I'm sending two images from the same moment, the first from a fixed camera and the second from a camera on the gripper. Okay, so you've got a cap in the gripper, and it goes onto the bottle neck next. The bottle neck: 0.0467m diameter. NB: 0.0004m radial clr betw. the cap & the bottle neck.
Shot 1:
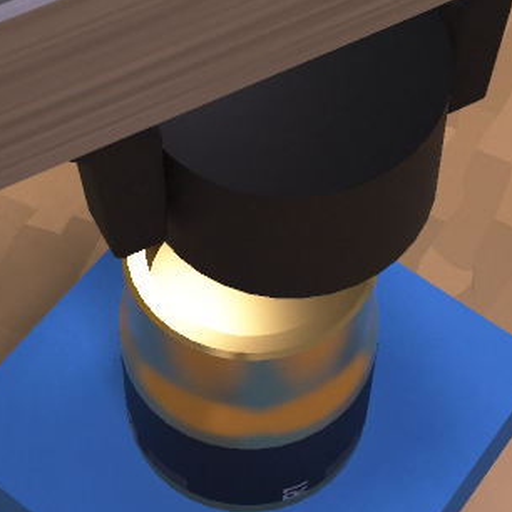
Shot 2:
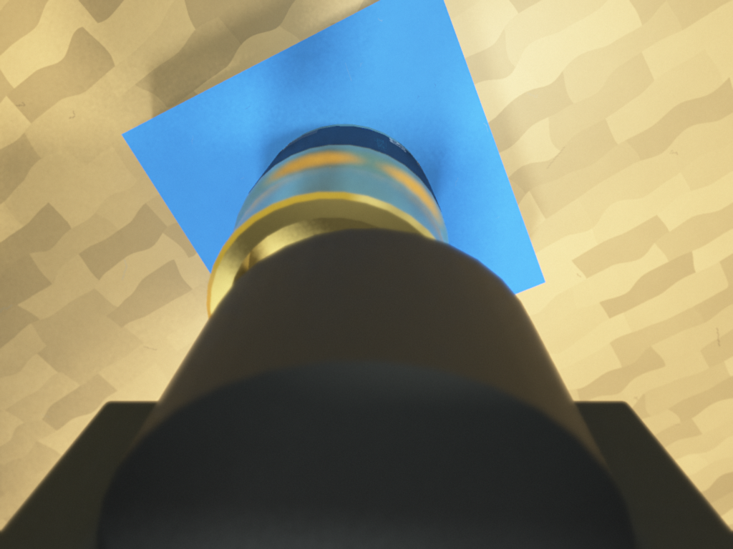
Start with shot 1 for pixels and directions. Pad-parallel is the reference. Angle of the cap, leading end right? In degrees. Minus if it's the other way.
+2

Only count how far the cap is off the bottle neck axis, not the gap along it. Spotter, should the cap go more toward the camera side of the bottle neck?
Yes

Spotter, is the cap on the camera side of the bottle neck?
No

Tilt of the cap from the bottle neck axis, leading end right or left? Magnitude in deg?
Right, 1°
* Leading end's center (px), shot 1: (288, 166)
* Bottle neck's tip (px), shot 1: (251, 239)
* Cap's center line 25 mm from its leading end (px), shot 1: (289, 80)
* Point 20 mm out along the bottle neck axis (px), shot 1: (252, 177)
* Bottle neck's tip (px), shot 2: (333, 317)
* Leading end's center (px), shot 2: (370, 388)
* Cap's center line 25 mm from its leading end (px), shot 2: (364, 530)
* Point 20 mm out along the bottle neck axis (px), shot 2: (326, 382)
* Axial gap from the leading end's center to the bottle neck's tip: 20.2 mm
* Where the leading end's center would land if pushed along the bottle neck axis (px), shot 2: (369, 321)
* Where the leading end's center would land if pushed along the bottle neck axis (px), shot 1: (285, 228)
